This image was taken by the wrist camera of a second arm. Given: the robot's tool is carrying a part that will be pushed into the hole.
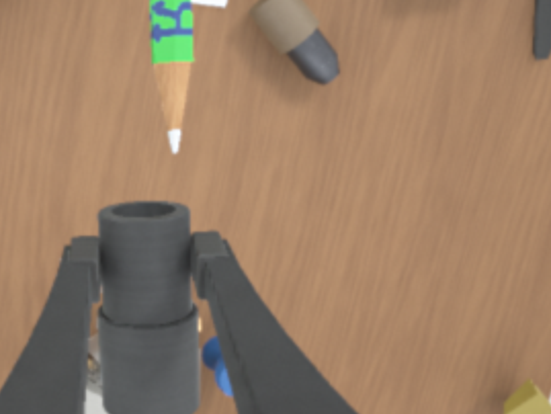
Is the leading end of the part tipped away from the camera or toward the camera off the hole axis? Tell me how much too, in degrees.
Toward, 3°
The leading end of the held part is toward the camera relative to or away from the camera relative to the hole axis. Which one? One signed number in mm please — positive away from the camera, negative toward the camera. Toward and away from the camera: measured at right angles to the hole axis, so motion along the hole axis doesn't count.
+7.5
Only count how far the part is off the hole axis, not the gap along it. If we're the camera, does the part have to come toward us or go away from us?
toward us
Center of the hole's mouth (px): (143, 209)
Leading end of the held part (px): (174, 152)
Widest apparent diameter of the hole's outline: 66 px
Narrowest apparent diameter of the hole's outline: 14 px
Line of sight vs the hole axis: 77°
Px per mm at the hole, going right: 4.3
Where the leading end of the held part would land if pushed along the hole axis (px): (175, 202)
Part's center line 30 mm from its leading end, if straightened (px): (171, 19)
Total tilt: 3°
